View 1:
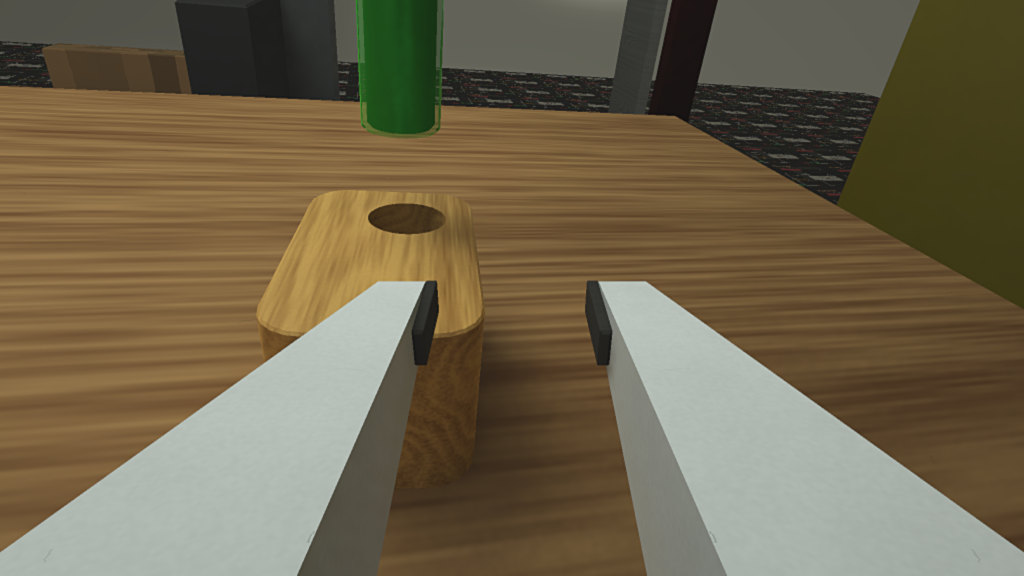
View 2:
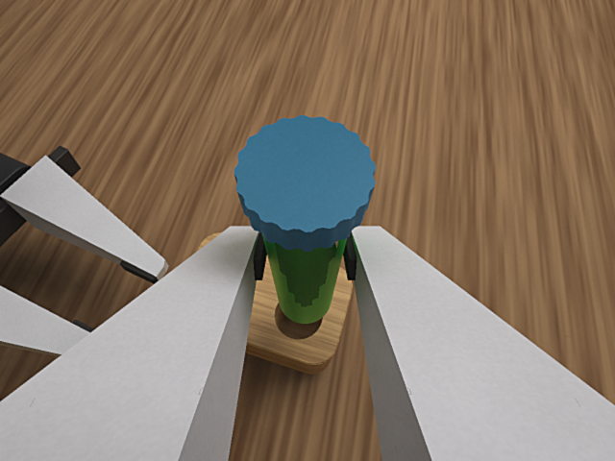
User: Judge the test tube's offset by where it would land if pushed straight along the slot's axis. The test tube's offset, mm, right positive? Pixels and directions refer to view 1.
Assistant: -1.6 mm
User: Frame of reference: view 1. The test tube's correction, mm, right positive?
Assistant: 1.6 mm
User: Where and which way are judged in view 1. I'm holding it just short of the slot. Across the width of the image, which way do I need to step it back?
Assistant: To the right.
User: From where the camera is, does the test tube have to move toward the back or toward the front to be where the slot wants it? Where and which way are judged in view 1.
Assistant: front
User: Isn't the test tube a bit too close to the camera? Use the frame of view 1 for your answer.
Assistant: No
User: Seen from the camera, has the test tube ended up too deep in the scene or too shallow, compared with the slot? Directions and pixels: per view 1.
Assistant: Too deep
